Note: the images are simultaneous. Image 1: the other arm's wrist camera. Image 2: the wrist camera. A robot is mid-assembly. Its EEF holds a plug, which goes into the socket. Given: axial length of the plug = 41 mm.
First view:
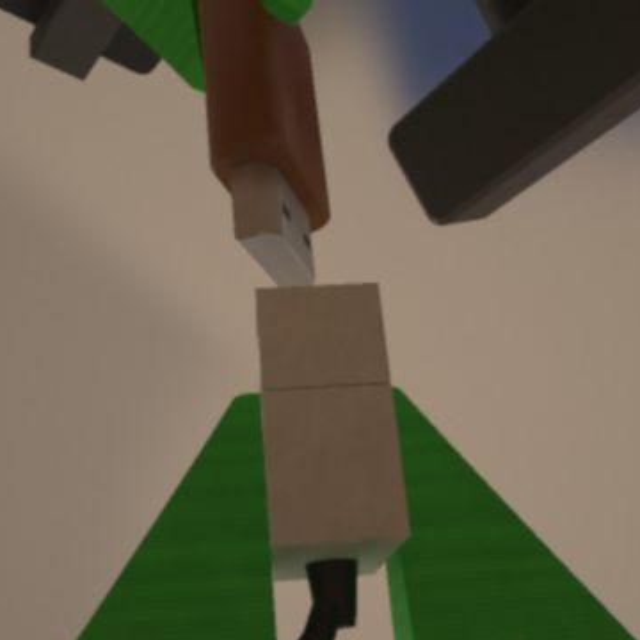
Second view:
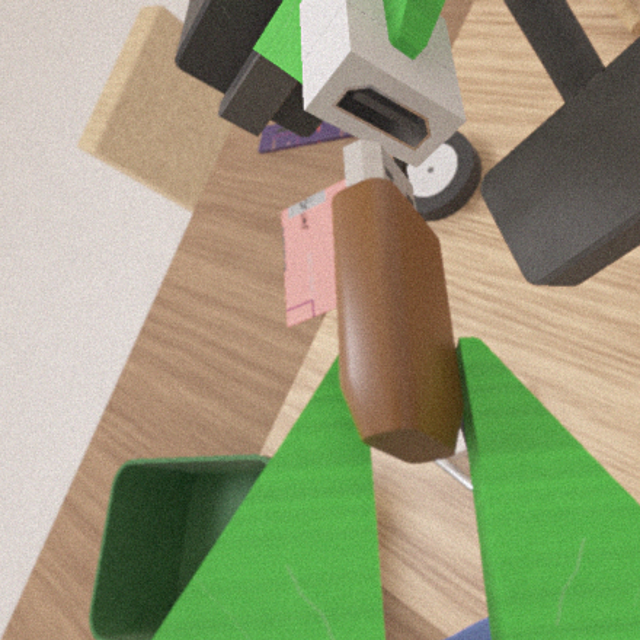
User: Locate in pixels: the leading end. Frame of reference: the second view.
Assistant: (383, 170)
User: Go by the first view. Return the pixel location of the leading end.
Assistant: (281, 266)
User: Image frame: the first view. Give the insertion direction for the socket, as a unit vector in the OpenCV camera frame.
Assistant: [0.07, 0.94, -0.33]
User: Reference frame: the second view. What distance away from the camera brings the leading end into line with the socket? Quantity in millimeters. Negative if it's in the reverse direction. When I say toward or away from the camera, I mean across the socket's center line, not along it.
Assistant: -2.0
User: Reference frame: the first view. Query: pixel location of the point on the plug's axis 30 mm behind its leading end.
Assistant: (260, 52)
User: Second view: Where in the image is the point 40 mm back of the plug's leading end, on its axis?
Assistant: (410, 440)
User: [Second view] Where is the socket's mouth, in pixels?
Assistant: (387, 116)
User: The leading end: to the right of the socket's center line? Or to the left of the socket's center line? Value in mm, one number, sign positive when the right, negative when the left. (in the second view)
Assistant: -1.5
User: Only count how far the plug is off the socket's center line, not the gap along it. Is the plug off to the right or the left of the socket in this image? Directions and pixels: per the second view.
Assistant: The left
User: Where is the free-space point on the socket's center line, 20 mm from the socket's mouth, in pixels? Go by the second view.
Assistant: (401, 225)
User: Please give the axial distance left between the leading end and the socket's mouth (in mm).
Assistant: 8.3 mm
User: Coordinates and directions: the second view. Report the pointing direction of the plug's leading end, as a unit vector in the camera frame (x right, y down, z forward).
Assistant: [-0.09, -0.89, 0.44]
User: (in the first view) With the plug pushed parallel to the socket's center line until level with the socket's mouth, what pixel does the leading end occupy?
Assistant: (286, 336)
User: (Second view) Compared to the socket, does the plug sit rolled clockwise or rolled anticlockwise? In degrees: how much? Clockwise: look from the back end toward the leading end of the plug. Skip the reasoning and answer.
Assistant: Clockwise, 23°
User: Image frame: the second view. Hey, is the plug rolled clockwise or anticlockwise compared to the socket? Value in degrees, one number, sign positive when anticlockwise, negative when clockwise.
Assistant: -23
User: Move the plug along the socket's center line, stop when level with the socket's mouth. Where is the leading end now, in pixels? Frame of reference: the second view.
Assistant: (378, 128)
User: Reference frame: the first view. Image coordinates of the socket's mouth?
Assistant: (310, 335)
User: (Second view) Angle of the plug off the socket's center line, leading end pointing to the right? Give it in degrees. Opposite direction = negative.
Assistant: 1
